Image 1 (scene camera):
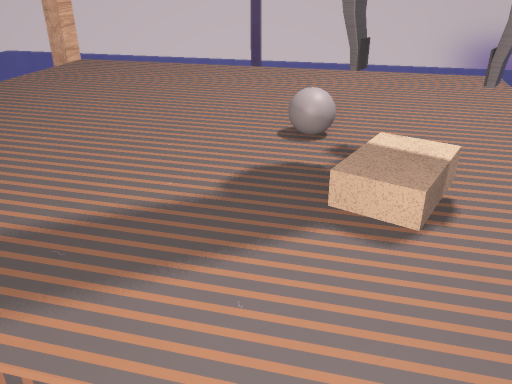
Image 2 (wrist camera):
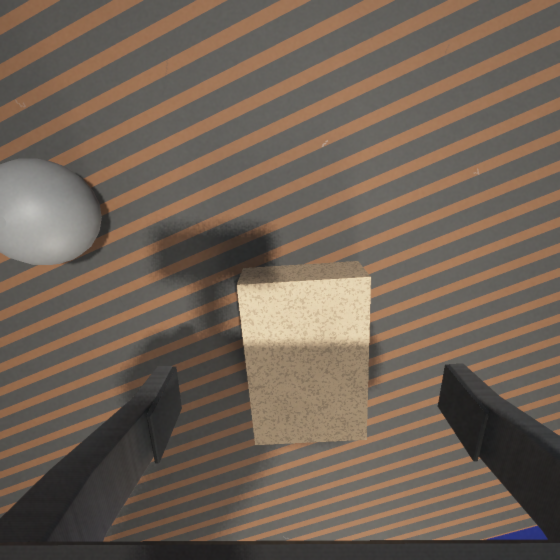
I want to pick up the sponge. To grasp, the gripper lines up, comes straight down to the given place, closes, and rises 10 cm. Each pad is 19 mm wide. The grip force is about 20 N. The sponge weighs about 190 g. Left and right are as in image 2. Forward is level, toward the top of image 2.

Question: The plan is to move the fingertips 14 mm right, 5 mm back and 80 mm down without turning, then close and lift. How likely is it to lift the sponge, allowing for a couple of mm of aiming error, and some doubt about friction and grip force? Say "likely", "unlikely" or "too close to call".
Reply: likely

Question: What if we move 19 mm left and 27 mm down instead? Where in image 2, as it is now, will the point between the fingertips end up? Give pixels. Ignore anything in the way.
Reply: (262, 349)

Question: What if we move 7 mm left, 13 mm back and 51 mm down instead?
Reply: (287, 346)
